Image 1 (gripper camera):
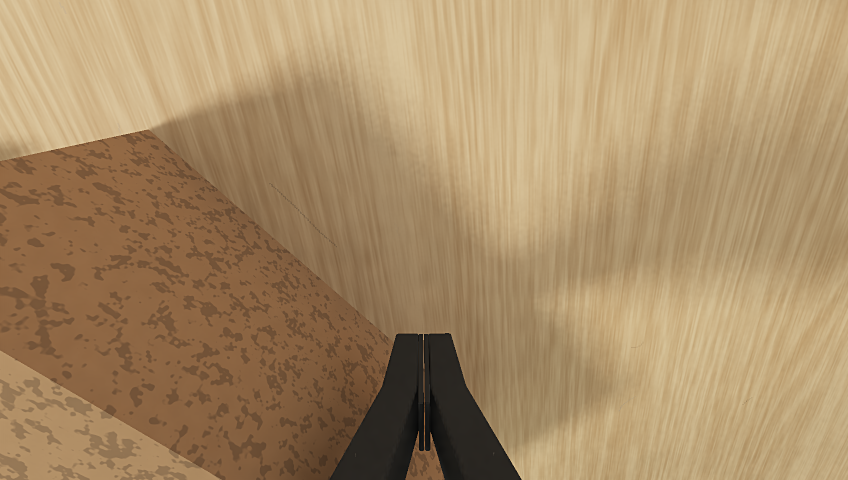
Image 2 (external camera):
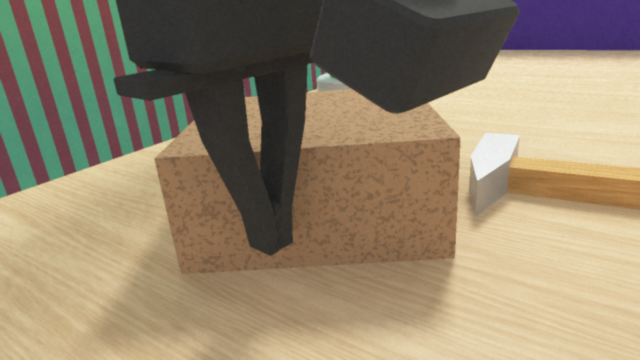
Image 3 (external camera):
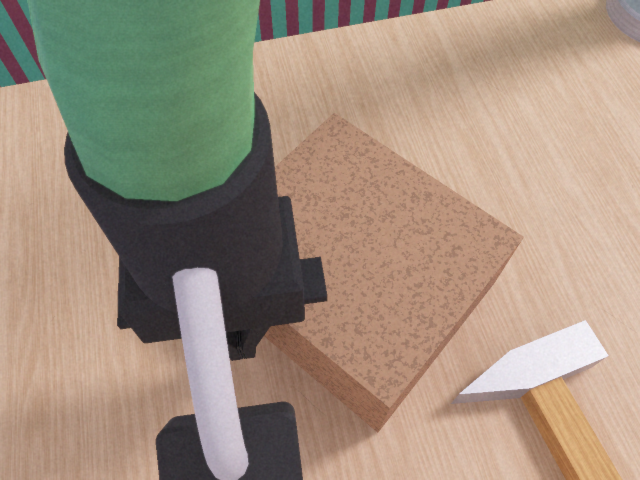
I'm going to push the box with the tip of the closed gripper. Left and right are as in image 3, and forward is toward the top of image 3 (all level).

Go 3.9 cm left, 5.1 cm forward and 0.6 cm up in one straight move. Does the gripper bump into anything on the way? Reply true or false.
true
